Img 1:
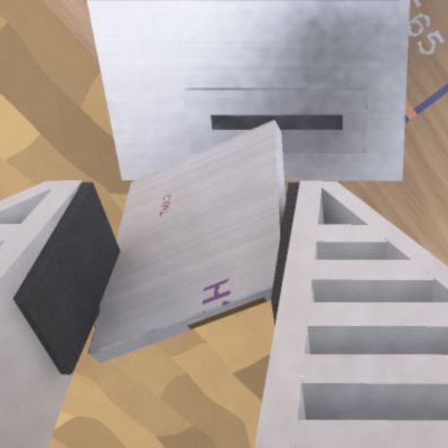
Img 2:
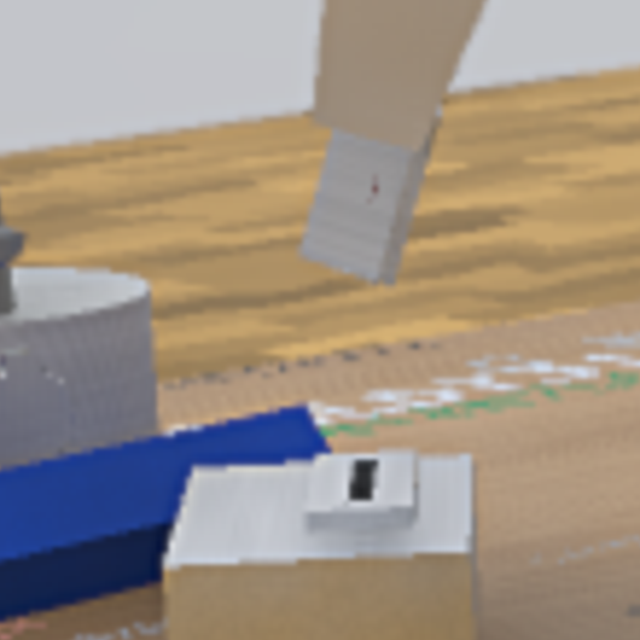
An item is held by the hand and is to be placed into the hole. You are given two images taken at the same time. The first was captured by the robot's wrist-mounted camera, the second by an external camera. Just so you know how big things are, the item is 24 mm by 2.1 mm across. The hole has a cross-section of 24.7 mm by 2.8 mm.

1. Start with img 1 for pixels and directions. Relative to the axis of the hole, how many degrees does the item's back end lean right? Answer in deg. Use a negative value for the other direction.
7
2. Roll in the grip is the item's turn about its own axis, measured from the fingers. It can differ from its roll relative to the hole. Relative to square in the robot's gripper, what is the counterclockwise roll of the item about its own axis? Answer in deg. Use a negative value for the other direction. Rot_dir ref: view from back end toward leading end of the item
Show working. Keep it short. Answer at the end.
Across its leading end, its midline runs from (135, 186) to (277, 125)
Square in the fingers, that would run from (121, 162) to (286, 150)
So it's rolled about 22° counterclockwise
Final answer: 22
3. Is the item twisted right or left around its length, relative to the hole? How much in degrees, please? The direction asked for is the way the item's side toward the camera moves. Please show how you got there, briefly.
Across its leading end, its midline runs from (135, 186) to (277, 125)
Matched to the hole, that would run from (120, 161) to (286, 152)
So it's rolled about 23° left
Final answer: left, 23°
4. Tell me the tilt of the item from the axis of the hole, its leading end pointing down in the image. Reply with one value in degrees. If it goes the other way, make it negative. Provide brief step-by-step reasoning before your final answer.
Leading end at (204, 156)
30 mm back along its center line: (188, 311)
If it were straight, that would be at (131, 239)
The difference has a component of 81.2 px down in the image
At about 8.55 px/mm, that's 81.2 / 8.55 = 9.5 mm
Its back end leans asin(9.5 / 30) = 18° that way, so its leading end points up in the image
Final answer: -18
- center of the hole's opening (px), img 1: (277, 122)
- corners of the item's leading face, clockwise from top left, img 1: (131, 181), (274, 119), (281, 130), (140, 191)
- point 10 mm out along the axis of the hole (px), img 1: (269, 135)
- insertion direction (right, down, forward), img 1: [0.01, -0.45, 0.89]
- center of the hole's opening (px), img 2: (362, 480)
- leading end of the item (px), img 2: (344, 272)
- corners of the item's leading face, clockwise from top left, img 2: (297, 257), (314, 261), (393, 288), (375, 283)
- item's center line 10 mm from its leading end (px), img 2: (368, 184)
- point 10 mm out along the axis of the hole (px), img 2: (357, 392)
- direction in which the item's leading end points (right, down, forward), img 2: [-0.27, 0.96, 0.08]
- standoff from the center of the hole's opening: 24.7 mm
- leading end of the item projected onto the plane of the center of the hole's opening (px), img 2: (357, 493)
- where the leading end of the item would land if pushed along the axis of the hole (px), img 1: (236, 120)
